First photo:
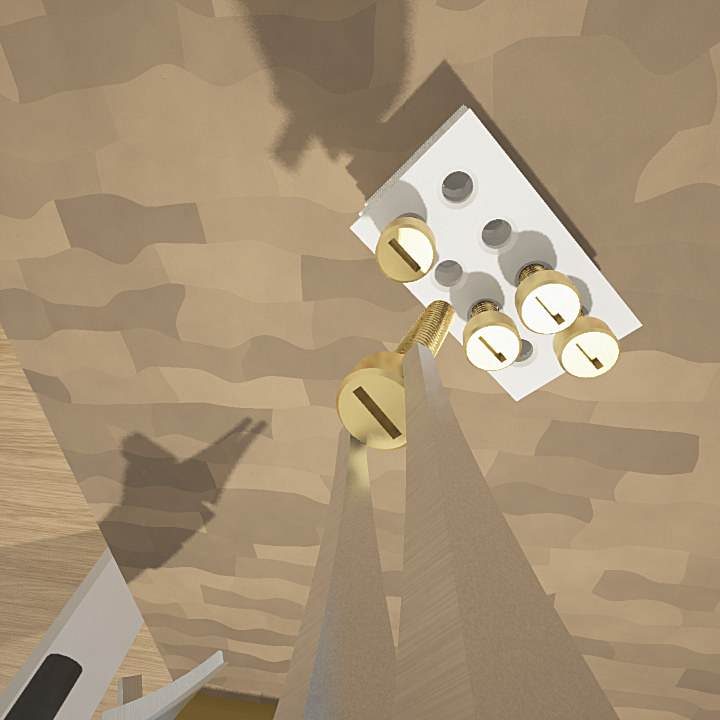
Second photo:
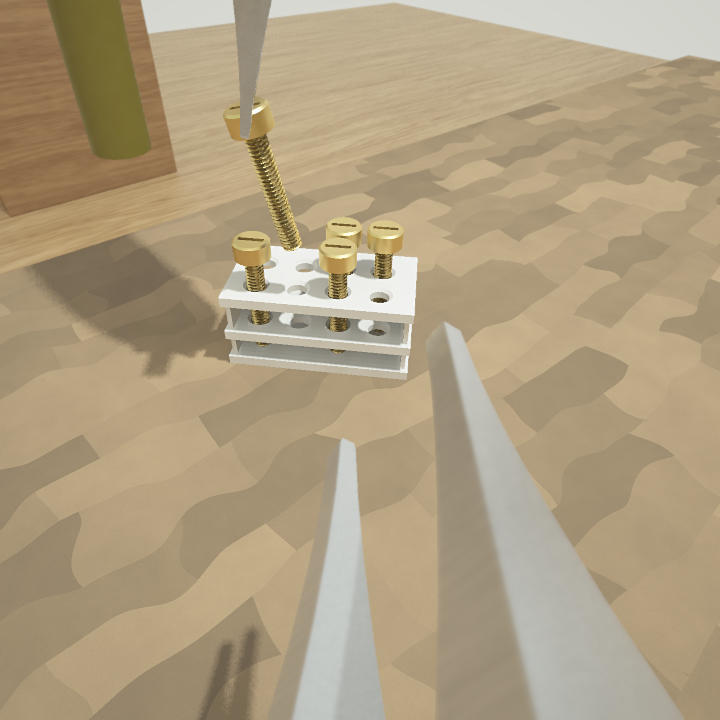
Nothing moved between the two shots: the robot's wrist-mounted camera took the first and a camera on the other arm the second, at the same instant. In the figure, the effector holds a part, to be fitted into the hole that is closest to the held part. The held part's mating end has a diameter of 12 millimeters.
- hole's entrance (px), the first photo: [448, 275]
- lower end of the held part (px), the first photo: [440, 313]
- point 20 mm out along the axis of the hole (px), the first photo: [449, 291]
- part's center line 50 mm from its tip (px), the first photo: [408, 364]
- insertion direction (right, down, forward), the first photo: [0.15, -0.50, 0.85]
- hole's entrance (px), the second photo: [296, 287]
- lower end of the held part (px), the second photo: [292, 246]
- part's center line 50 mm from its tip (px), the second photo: [264, 164]
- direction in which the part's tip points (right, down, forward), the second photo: [0.20, 0.70, 0.69]
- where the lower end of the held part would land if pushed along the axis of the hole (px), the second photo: [295, 292]
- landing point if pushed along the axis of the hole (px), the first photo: [440, 283]

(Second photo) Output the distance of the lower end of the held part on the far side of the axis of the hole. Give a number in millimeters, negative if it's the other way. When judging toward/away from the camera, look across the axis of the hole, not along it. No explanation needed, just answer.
-5

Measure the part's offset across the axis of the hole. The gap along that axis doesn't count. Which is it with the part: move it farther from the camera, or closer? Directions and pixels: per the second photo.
Move it farther from the camera, 5 mm.

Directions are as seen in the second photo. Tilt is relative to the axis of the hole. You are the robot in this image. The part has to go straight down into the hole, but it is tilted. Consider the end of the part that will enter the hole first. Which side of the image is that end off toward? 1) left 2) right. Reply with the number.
2

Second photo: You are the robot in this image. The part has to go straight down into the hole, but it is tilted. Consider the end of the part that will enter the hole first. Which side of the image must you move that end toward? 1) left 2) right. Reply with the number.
1

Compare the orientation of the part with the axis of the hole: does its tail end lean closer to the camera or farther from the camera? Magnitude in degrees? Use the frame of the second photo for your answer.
closer, 1°

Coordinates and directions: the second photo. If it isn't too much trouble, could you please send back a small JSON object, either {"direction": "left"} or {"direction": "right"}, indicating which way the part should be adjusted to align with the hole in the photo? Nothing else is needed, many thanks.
{"direction": "right"}

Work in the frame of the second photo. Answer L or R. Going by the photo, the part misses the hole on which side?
L

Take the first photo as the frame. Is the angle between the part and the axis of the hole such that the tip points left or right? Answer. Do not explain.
right

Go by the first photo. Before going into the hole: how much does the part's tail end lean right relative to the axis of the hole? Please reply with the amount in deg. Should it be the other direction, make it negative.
-11
